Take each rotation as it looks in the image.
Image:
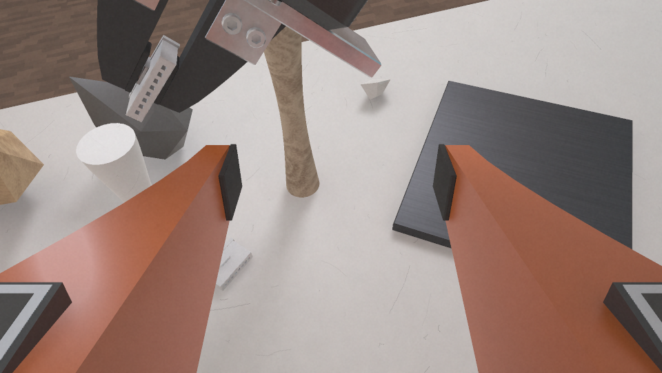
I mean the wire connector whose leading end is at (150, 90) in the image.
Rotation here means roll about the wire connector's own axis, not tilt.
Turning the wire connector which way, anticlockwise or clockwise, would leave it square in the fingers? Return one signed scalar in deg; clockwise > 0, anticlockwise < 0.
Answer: -2.9
